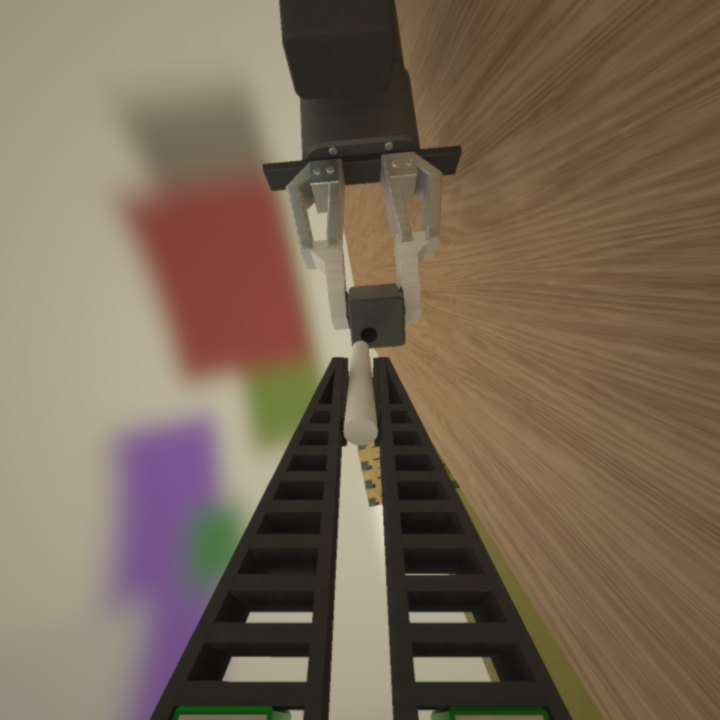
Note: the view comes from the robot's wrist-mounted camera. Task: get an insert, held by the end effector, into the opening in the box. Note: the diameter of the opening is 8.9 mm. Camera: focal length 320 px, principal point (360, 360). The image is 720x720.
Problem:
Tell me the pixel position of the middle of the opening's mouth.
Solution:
(368, 335)
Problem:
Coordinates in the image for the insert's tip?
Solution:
(360, 348)
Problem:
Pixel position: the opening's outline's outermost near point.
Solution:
(368, 327)
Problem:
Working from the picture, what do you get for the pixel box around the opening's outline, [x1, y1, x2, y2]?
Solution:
[360, 327, 377, 343]
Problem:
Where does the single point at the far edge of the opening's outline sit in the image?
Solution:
(369, 343)
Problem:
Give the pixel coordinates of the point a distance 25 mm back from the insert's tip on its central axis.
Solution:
(360, 370)
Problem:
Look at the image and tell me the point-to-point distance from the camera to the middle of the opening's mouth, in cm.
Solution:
16.9 cm
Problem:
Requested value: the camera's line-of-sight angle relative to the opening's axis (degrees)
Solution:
21.8
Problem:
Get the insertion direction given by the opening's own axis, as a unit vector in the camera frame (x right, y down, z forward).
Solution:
[-0.02, -0.44, 0.90]
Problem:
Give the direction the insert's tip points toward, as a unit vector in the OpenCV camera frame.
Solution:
[0.00, -0.42, 0.91]
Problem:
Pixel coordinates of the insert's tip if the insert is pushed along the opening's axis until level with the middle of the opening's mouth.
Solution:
(360, 341)
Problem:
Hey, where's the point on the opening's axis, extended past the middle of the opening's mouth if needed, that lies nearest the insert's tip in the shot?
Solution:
(369, 341)
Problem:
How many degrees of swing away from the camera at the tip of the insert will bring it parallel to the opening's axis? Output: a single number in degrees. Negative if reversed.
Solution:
-1.0
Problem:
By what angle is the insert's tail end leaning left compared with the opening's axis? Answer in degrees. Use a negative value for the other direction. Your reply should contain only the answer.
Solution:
1.1
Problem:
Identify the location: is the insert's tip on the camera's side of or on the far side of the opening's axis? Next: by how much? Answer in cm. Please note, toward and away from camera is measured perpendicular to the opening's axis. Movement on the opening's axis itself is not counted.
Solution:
0.30 cm to the far side
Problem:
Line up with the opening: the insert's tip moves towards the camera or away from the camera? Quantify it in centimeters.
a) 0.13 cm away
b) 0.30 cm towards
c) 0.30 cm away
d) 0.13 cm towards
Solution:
b
